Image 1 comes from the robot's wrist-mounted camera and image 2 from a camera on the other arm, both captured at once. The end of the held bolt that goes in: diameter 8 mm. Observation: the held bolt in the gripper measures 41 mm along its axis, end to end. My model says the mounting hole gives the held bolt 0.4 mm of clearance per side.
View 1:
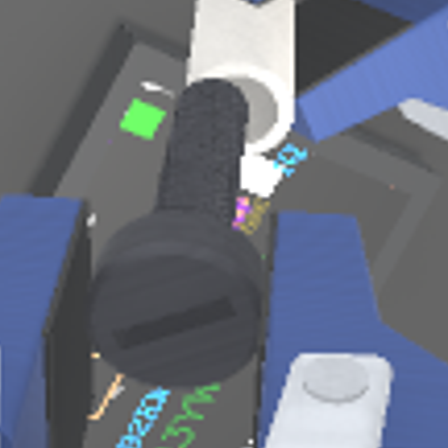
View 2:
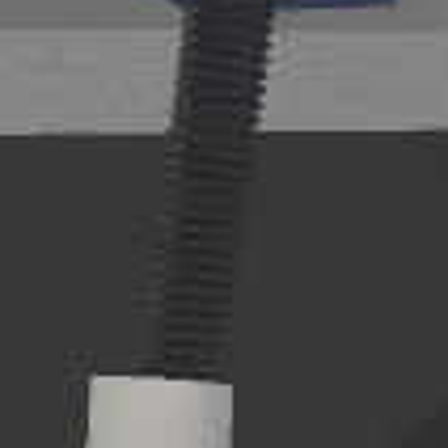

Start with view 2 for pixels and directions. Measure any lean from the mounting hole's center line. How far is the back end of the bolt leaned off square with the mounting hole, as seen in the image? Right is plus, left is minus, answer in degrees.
4°
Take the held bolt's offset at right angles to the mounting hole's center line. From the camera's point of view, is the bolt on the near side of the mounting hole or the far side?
The far side.
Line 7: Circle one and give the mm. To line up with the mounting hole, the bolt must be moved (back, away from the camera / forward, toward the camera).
Forward, toward the camera, 2 mm
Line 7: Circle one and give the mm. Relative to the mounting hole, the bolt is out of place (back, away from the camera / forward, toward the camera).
Back, away from the camera, 2 mm
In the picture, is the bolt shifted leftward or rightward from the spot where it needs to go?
It's shifted rightward.
